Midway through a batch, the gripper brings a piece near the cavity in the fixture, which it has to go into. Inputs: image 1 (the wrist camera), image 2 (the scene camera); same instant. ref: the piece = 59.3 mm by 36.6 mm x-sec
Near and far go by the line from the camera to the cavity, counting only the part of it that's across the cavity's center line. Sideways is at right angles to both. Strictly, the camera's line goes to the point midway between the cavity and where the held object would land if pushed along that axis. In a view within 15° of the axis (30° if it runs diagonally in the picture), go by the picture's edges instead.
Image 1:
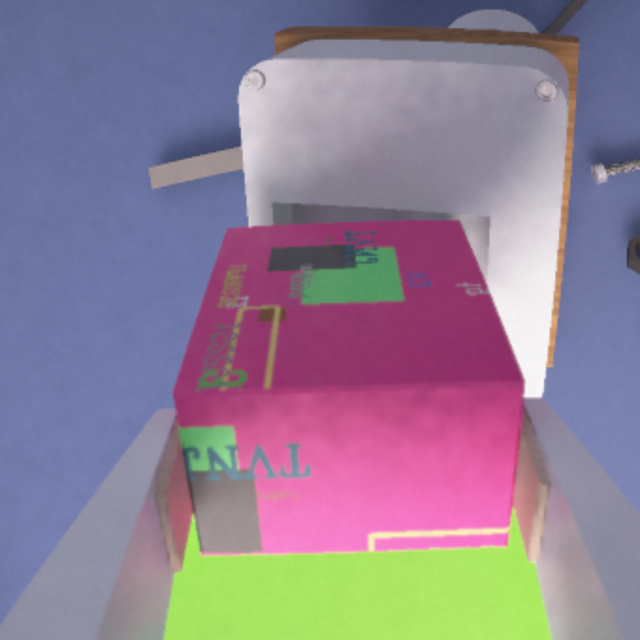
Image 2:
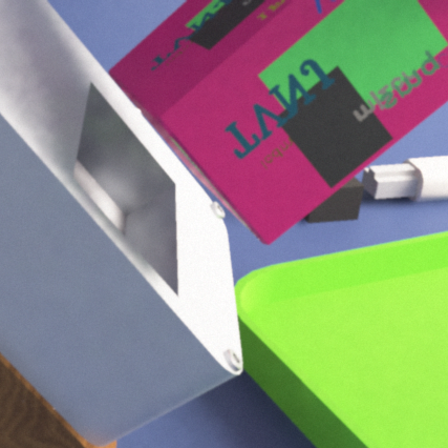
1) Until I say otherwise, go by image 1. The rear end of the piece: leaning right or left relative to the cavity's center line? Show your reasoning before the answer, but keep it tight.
Leading end at (345, 286)
50 mm back along its center line: (349, 380)
If it were straight, that would be at (286, 382)
The difference has a component of 52.8 px right
At about 4.7 px/mm, that's 52.8 / 4.7 = 11.2 mm
Its rear end leans asin(11.2 / 50) = 13° that way, so its leading end points left
Answer: right

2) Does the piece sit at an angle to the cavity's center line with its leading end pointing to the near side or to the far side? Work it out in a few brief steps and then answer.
Leading end at (345, 286)
50 mm back along its center line: (349, 380)
If it were straight, that would be at (286, 382)
The difference has a component of 28.0 px to the near side
At about 3.84 px/mm, that's 28.0 / 3.84 = 7.3 mm
Its rear end leans asin(7.3 / 50) = 8° that way, so its leading end points to the far side
Answer: far side
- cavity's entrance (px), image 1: (379, 271)
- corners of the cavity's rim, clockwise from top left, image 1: (271, 202), (490, 216), (483, 342), (280, 321)
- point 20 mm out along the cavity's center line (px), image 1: (362, 301)
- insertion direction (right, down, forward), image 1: [0.28, -0.57, 0.77]
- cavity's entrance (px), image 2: (131, 180)
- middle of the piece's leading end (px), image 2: (178, 151)
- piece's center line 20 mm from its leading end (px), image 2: (247, 91)
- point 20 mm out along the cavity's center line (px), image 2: (200, 133)
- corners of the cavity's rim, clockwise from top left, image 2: (90, 80), (176, 183), (179, 298), (73, 176)
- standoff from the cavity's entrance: 14.7 mm
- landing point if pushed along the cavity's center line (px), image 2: (126, 186)
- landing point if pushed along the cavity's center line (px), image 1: (359, 265)
